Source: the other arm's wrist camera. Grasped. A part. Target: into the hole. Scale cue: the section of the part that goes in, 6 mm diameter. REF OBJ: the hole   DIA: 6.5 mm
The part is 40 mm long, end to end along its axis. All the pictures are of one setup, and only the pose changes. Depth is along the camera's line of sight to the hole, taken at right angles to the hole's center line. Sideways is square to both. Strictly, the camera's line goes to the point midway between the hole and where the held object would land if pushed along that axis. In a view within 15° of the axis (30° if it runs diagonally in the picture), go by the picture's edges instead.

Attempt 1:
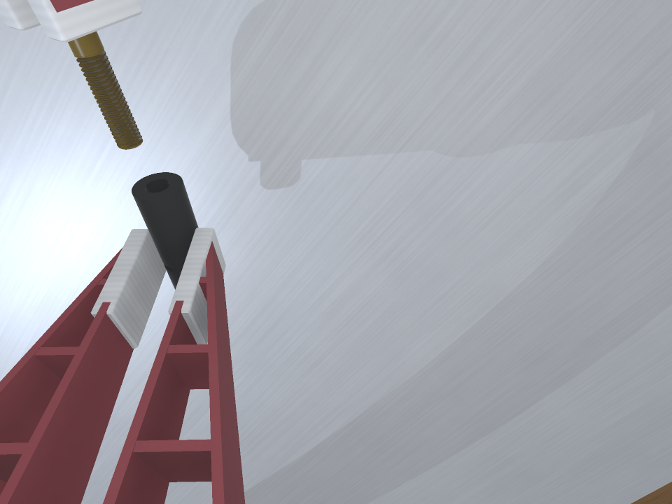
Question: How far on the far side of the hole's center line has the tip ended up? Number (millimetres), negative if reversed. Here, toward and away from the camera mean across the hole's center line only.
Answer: -2.1

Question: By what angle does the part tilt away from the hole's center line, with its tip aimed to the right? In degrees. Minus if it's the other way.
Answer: 2
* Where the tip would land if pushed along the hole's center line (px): (150, 192)
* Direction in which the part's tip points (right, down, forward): [0.04, 0.70, 0.71]

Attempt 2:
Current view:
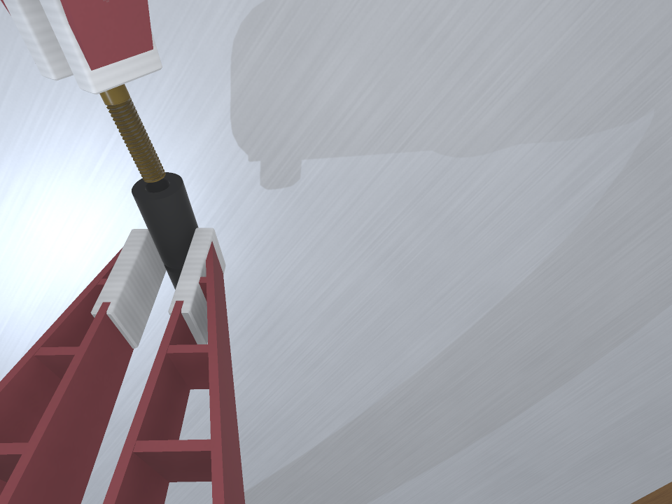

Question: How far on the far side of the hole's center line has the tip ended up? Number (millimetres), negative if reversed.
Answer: 0.0

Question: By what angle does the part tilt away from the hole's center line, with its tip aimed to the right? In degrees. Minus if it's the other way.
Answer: 4
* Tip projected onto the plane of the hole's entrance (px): (158, 185)
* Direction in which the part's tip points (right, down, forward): [0.11, 0.73, 0.67]

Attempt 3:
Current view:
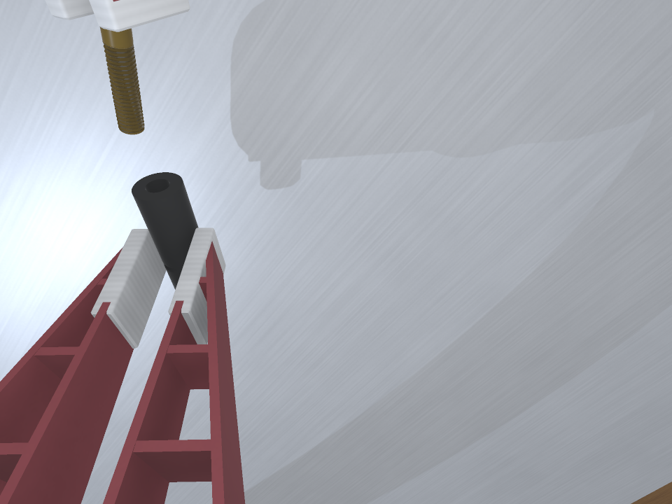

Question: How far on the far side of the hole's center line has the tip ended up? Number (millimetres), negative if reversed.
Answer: 3.1

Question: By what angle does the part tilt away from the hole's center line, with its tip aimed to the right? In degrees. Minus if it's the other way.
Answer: -10
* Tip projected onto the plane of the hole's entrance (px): (152, 180)
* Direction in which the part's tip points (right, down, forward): [-0.24, 0.64, 0.73]

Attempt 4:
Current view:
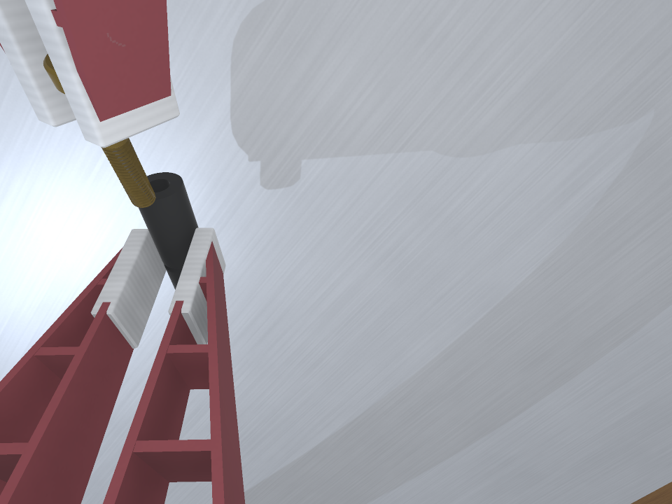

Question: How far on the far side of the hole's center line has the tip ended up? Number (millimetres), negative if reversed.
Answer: -6.0
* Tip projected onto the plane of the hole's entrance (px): (145, 202)
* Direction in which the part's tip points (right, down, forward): [-0.11, 0.50, 0.86]

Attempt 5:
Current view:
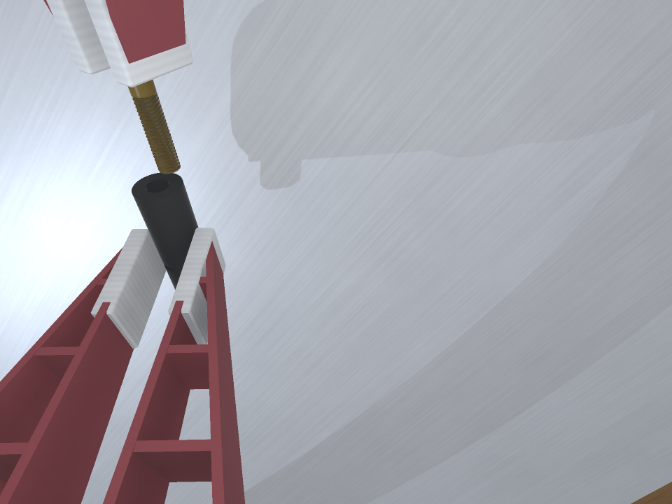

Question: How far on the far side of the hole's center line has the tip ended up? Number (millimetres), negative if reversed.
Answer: 2.4

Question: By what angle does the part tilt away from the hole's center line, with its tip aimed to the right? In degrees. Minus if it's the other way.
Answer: 0
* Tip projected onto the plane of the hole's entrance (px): (172, 176)
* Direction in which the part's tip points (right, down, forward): [0.01, 0.72, 0.69]

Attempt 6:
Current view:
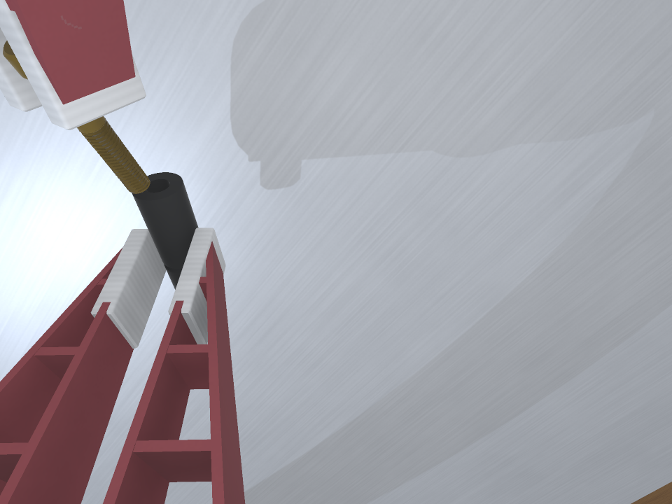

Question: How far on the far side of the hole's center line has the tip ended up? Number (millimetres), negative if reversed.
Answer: -1.7

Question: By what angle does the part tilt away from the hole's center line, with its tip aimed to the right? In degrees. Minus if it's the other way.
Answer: 11
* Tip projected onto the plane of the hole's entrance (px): (142, 193)
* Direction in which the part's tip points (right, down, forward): [0.06, 0.49, 0.87]

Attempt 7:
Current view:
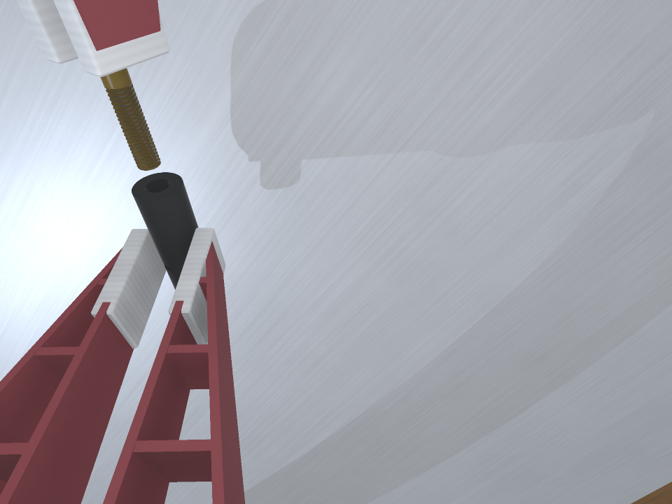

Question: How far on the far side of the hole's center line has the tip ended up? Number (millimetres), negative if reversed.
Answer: 0.0

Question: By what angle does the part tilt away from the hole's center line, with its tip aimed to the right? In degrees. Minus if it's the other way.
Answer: 0
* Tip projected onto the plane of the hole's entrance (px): (157, 185)
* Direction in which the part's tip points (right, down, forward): [0.01, 0.72, 0.69]

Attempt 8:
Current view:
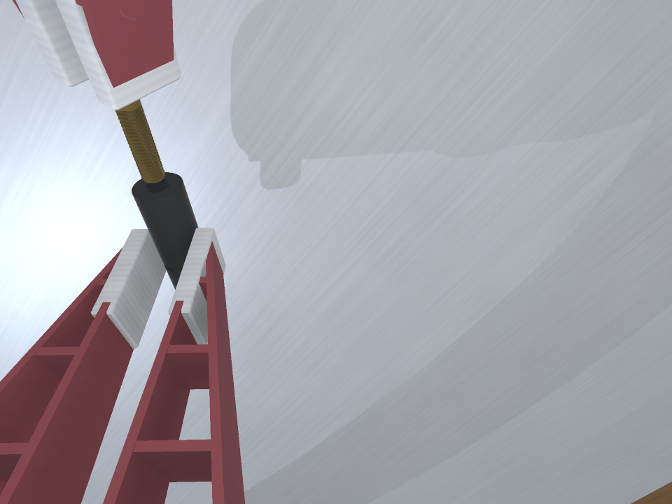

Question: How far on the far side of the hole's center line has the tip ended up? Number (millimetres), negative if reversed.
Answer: -0.1

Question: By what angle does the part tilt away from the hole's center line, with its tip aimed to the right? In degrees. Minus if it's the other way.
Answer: -1
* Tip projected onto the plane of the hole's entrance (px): (157, 185)
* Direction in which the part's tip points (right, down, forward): [-0.07, 0.63, 0.77]
